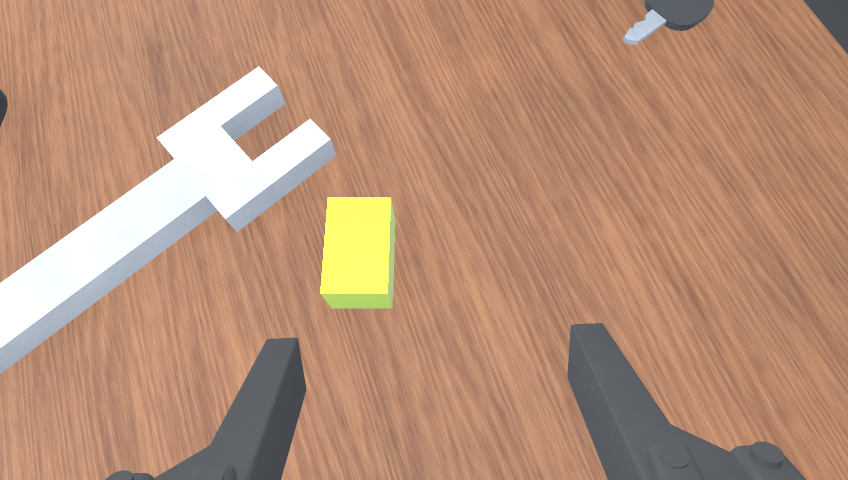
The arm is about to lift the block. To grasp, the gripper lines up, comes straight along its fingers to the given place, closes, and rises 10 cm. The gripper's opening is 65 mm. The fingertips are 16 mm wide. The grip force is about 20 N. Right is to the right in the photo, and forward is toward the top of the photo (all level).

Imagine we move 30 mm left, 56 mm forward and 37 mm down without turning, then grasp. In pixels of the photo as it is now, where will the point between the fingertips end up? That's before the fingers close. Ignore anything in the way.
[348, 211]

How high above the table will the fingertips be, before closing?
30 mm

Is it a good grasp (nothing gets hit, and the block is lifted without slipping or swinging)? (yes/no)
no

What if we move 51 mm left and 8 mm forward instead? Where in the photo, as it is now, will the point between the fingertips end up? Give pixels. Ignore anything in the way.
[230, 328]

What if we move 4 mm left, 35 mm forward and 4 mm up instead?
[418, 218]
